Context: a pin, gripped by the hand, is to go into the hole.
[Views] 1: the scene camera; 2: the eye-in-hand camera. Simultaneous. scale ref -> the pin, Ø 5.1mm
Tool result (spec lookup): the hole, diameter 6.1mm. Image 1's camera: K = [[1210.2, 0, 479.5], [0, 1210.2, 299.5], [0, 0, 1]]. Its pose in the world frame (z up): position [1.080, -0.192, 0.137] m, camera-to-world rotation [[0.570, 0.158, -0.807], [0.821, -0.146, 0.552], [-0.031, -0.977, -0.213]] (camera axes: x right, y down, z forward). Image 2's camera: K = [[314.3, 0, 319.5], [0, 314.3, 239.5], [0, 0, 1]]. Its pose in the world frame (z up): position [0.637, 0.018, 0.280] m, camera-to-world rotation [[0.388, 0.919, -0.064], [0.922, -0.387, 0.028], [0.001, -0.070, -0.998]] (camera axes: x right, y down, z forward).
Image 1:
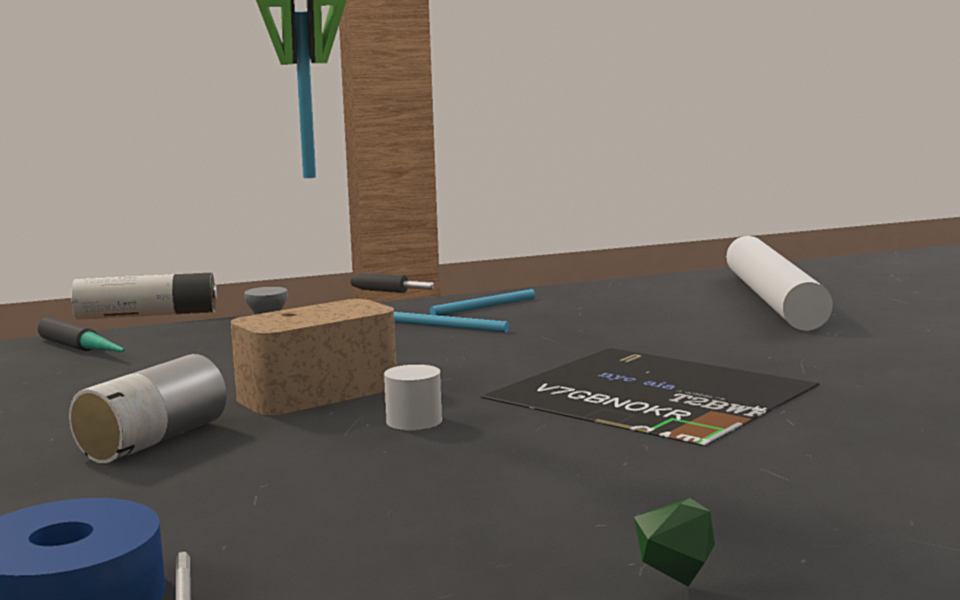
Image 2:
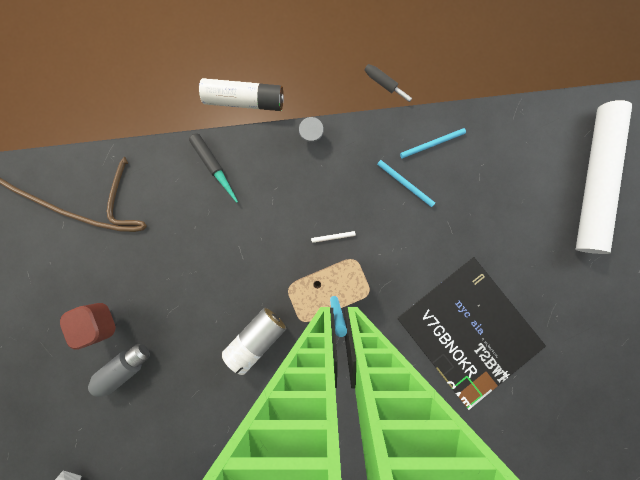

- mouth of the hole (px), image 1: (289, 314)
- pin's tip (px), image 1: (309, 177)
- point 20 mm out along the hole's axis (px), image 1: (286, 264)
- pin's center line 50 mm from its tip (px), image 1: (302, 44)
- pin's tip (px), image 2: (334, 299)
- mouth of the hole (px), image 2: (317, 284)
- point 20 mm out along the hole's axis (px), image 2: (317, 286)
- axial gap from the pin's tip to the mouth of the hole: 54.2 mm
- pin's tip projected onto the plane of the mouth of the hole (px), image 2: (331, 291)
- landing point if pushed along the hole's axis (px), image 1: (317, 315)
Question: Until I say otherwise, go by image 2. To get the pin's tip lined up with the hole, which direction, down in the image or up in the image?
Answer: up
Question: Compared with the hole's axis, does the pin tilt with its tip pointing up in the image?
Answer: yes
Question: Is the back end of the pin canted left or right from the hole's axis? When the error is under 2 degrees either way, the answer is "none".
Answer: none
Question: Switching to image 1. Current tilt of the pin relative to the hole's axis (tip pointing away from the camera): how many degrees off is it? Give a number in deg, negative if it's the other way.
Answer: 5.0
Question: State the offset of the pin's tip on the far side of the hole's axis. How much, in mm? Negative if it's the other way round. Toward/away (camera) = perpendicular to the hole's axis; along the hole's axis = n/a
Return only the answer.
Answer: -4.6
